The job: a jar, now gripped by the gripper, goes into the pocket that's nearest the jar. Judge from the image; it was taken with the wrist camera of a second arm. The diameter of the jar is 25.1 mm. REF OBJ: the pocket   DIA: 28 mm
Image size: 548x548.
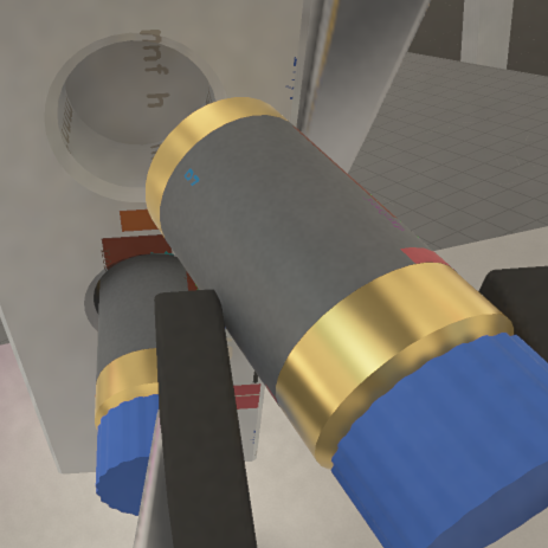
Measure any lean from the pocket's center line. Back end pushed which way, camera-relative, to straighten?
Toward the camera.
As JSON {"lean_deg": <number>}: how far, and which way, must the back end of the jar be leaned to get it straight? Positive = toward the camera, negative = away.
{"lean_deg": 2}
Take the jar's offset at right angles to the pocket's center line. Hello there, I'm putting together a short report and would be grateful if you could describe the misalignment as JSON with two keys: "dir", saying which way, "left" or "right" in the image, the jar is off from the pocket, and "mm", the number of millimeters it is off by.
{"dir": "right", "mm": 11.8}
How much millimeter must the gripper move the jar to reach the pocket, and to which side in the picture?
11.8 mm to the left
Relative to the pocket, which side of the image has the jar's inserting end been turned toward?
Left
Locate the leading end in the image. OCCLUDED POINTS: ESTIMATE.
(213, 168)
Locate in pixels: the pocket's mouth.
(138, 127)
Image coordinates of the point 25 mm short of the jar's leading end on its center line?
(299, 267)
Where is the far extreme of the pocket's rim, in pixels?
(147, 193)
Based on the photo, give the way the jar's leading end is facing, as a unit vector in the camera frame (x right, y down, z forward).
[-0.41, -0.68, 0.61]
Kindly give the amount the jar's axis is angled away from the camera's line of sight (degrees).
43
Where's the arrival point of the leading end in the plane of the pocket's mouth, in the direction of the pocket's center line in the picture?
(206, 121)
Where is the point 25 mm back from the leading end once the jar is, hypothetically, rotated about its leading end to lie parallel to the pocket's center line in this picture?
(232, 277)
